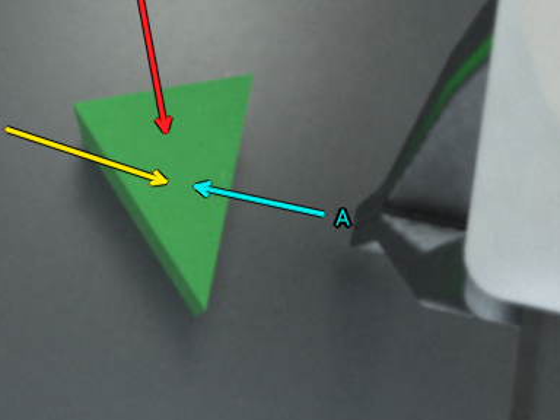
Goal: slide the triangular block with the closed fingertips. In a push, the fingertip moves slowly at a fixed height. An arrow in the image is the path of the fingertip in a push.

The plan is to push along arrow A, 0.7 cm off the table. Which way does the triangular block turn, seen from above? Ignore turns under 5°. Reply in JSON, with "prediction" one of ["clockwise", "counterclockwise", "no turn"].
{"prediction": "no turn"}
